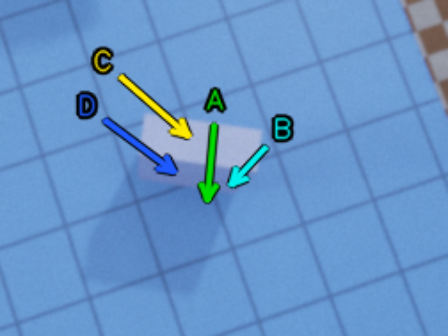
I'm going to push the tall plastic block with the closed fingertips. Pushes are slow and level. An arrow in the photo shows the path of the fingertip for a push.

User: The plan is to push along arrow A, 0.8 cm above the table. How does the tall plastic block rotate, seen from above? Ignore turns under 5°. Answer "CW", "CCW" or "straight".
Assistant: CW
